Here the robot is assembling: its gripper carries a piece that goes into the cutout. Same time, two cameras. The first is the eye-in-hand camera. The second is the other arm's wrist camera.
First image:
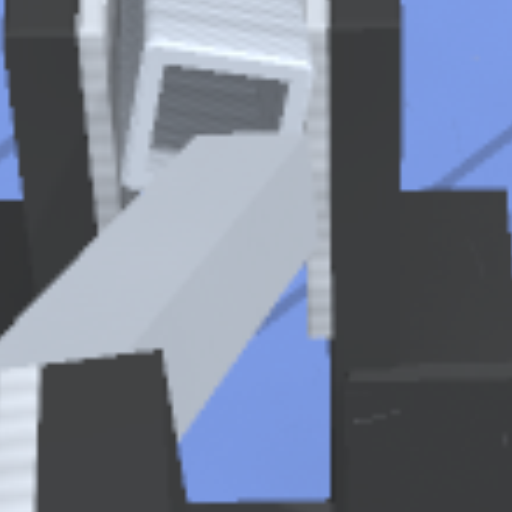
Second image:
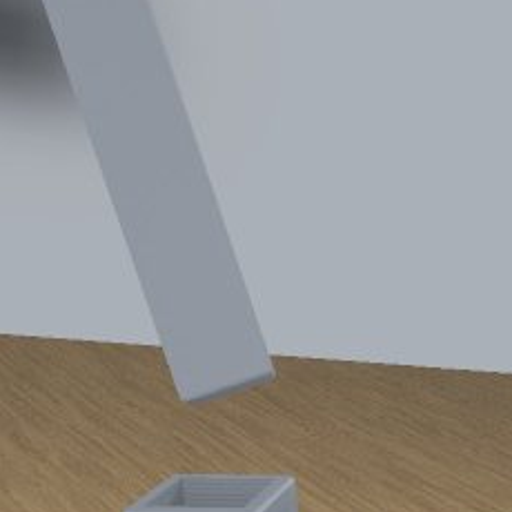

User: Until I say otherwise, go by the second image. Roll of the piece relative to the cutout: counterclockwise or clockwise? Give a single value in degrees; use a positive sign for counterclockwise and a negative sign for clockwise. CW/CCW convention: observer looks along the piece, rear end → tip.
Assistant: +17
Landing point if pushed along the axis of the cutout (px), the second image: (240, 490)
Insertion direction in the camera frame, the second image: [0.04, 0.95, 0.31]
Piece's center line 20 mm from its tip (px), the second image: (157, 174)
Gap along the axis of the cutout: 9.4 mm
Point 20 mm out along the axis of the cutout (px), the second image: (190, 271)
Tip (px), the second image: (231, 390)
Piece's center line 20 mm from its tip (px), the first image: (186, 275)
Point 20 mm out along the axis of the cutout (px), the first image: (227, 267)
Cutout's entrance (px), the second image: (211, 492)
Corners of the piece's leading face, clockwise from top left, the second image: (181, 402), (272, 373), (277, 378), (192, 406)
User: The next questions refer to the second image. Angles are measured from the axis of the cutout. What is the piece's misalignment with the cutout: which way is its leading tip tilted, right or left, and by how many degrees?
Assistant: Right, 14 degrees
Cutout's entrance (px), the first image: (216, 128)
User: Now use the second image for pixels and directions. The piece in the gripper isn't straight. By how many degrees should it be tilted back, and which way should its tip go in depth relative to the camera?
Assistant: 16°, tip away from the camera
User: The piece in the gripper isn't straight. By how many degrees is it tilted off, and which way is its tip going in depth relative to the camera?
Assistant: 16°, tip toward the camera
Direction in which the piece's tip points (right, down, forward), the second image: [0.31, 0.95, 0.08]
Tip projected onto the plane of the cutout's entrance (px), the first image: (251, 125)
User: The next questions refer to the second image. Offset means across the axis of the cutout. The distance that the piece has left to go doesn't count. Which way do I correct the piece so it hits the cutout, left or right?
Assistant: left
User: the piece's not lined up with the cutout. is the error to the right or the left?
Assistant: to the right
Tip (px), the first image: (258, 187)
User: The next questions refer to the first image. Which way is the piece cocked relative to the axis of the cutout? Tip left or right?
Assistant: Right
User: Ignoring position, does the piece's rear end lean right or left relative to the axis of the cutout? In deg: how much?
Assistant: 15 degrees left
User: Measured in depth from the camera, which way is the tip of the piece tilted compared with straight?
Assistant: Away from the camera
